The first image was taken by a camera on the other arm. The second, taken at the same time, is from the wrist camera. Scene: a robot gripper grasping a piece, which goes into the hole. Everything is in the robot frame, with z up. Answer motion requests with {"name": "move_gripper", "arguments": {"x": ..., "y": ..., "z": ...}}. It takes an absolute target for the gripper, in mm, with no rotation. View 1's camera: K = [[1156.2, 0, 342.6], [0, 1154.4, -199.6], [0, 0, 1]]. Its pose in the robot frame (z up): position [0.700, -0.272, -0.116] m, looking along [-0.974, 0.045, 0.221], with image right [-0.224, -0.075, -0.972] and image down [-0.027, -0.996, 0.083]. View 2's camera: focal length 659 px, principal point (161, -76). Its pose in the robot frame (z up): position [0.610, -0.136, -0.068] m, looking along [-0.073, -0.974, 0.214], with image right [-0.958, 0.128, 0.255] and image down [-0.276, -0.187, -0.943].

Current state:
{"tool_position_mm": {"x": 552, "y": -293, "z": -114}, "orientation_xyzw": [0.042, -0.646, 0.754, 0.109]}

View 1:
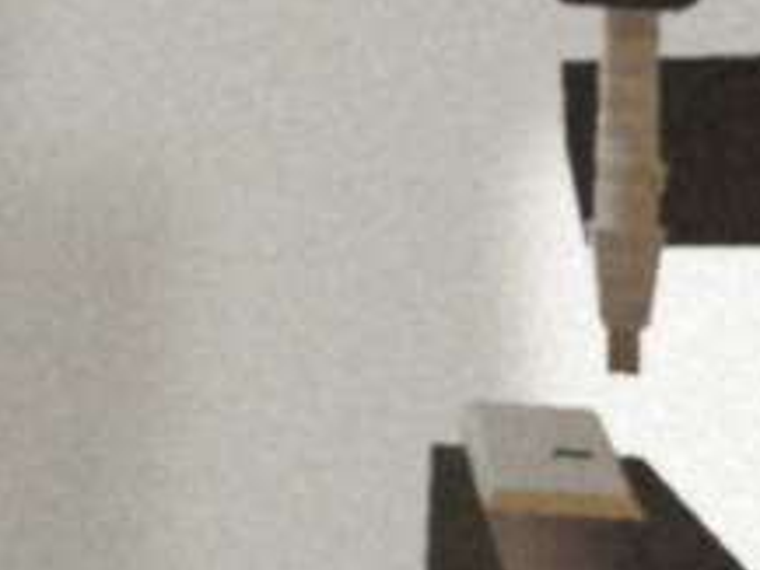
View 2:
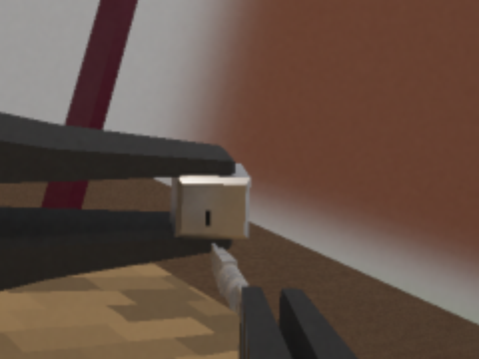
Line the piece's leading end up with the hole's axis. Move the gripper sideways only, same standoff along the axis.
{"name": "move_gripper", "arguments": {"x": 553, "y": -292, "z": -109}}
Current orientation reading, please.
[0.042, -0.646, 0.754, 0.109]
